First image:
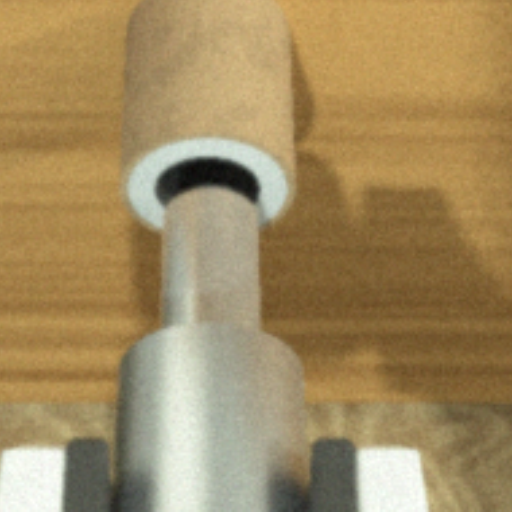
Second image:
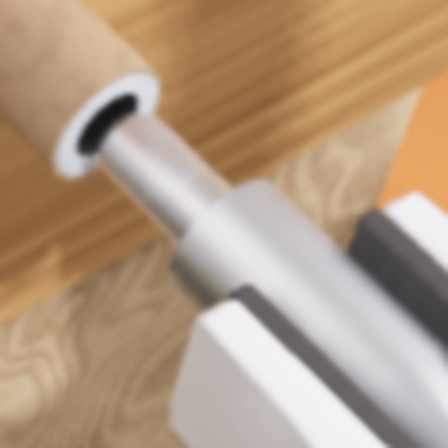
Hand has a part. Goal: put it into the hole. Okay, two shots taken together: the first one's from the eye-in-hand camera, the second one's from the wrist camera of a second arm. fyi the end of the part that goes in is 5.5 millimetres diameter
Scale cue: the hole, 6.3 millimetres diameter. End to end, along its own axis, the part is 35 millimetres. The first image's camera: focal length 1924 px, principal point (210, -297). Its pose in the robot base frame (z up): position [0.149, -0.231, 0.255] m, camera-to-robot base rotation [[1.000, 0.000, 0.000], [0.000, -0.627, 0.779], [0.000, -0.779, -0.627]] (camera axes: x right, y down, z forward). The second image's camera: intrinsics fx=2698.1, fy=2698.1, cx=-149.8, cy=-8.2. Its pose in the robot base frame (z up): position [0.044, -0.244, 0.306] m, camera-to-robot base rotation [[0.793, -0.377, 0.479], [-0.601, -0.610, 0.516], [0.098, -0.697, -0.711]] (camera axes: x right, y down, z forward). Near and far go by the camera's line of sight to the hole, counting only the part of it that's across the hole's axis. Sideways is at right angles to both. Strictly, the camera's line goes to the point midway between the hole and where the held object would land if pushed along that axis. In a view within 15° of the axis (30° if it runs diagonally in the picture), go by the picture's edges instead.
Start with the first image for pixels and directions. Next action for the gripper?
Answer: It's lined up and straight, so slide it straight in.
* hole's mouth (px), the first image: (207, 189)
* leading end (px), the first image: (210, 206)
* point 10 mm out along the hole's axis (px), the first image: (207, 339)
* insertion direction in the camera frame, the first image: [0.00, -0.63, 0.78]
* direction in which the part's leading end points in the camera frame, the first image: [0.00, -0.63, 0.78]
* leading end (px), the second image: (119, 134)
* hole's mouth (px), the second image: (107, 124)
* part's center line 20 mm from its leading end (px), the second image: (310, 320)
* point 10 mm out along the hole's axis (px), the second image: (199, 214)
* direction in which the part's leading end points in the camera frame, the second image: [-0.60, -0.61, 0.52]
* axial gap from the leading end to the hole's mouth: 1 mm
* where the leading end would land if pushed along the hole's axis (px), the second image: (108, 123)
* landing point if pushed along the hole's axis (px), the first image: (210, 189)

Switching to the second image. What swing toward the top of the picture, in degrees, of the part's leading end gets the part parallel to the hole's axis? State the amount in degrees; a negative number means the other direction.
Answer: 0
